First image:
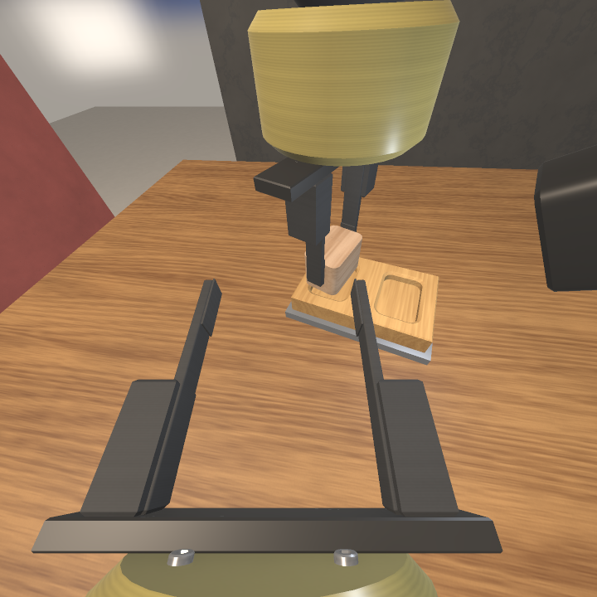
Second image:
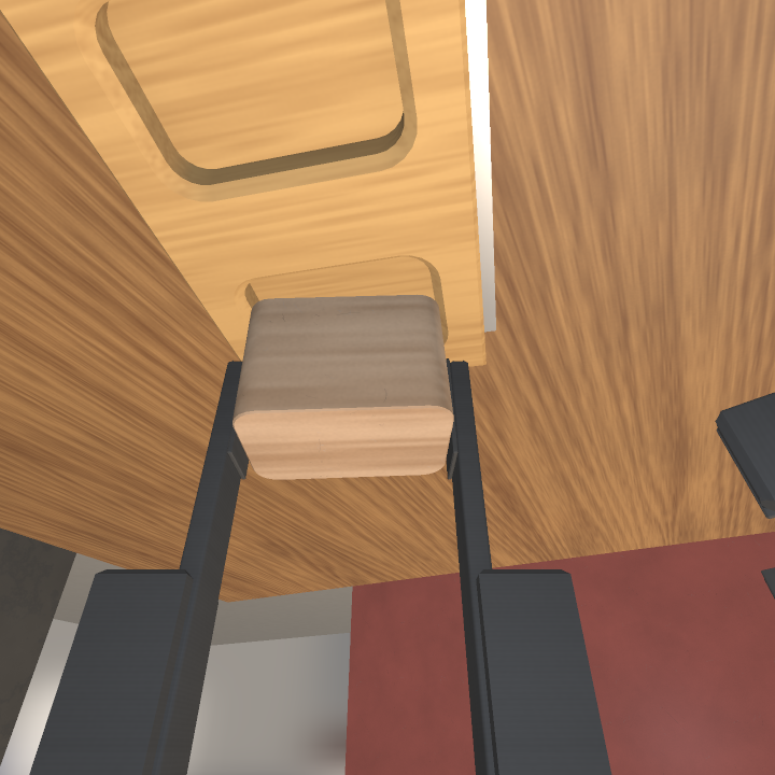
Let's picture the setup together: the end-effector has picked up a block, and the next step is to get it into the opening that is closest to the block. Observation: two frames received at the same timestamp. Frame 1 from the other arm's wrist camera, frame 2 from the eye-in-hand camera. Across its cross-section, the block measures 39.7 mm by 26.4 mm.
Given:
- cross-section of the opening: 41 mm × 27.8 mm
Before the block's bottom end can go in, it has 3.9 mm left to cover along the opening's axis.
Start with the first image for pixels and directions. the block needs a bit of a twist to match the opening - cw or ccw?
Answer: ccw

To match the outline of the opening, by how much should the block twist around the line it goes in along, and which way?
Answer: Anticlockwise, 11°.

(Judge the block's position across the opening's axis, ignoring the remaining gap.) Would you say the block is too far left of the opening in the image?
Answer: Yes

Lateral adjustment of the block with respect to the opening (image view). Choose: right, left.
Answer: Right

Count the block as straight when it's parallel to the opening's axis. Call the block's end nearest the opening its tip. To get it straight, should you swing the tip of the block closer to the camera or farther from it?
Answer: closer

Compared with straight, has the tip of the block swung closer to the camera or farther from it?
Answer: farther
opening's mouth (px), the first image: x=334, y=276
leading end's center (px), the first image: x=332, y=273
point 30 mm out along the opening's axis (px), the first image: x=337, y=246
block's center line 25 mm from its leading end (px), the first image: x=334, y=248
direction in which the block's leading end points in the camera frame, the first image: [0.05, 0.63, 0.78]
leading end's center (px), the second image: x=348, y=338
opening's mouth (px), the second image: x=345, y=320
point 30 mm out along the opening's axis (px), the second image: x=337, y=434
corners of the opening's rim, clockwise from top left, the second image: x=234, y=288, x=427, y=259, x=442, y=348, x=281, y=367
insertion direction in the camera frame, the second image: [0.00, -0.81, 0.58]
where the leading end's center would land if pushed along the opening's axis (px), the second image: x=349, y=325
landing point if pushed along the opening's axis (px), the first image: x=332, y=276
